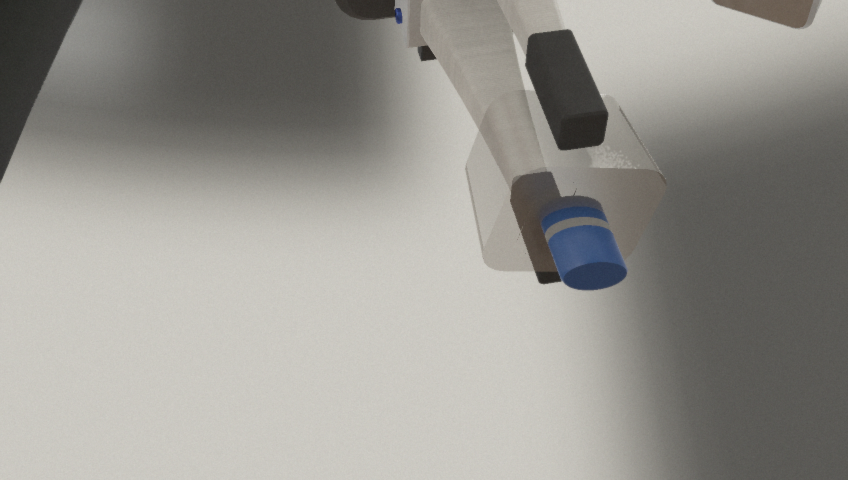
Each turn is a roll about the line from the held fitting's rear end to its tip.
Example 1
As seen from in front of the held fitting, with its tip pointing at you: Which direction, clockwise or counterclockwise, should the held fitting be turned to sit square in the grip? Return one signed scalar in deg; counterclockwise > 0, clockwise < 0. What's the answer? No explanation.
13
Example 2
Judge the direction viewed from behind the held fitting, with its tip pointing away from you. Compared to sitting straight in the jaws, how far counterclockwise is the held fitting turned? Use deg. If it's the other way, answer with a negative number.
13
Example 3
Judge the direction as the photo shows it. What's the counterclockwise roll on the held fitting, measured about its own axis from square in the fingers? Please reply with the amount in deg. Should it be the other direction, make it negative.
-13
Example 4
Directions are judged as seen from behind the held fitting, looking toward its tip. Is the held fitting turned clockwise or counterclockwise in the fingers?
counterclockwise
